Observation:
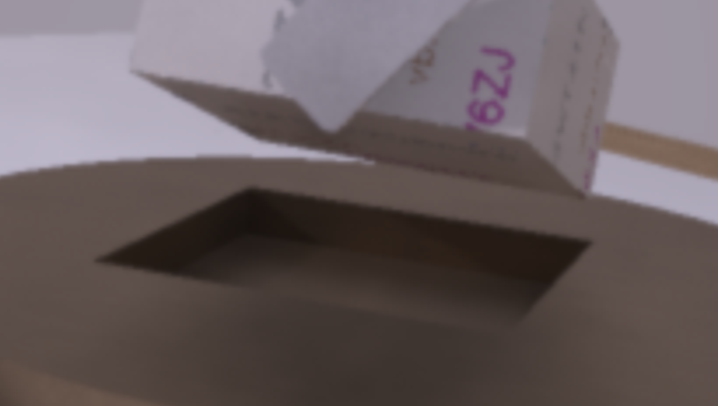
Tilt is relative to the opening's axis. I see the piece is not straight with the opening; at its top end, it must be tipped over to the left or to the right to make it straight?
It must be tipped to the left.
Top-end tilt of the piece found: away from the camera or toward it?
The top end is tilted 18° away from the camera.
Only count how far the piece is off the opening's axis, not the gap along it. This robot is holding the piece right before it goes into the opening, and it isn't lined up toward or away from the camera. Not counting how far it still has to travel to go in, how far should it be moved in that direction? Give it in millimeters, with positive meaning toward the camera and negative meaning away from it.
-3.6 mm
